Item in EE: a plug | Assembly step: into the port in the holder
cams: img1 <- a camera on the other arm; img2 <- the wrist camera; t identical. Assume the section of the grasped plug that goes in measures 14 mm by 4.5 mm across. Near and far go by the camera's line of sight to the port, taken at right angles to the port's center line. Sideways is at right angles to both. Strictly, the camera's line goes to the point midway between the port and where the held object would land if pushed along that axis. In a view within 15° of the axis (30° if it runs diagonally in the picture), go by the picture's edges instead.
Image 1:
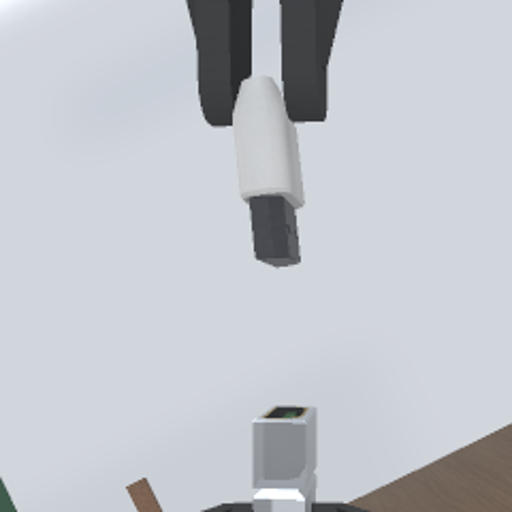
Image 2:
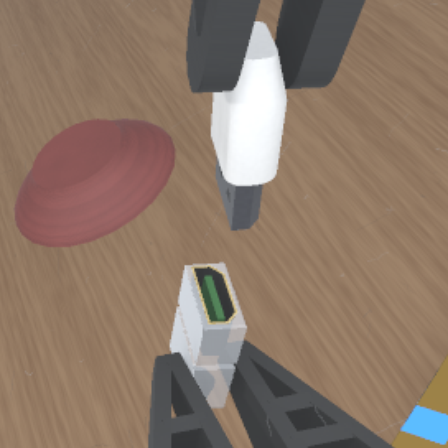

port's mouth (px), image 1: (287, 412)
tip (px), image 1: (280, 262)
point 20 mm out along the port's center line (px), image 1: (287, 280)
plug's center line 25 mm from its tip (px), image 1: (263, 103)
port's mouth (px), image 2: (215, 293)
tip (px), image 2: (237, 202)
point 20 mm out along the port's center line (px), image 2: (235, 206)
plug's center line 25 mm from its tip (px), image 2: (252, 57)
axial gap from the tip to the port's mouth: 23 mm
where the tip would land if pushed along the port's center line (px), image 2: (213, 302)
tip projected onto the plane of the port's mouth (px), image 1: (280, 414)

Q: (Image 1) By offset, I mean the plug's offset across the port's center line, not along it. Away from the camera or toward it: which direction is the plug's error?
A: Toward the camera.

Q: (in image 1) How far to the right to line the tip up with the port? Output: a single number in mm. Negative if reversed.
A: 1

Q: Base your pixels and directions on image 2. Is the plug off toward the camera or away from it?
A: toward

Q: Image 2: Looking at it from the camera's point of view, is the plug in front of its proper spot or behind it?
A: front
